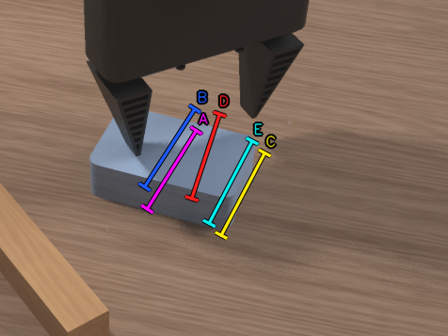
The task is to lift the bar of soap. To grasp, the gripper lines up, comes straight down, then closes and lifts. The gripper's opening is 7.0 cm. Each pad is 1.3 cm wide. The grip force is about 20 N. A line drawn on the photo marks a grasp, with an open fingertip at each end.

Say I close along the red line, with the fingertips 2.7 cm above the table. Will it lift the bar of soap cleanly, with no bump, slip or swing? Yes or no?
No
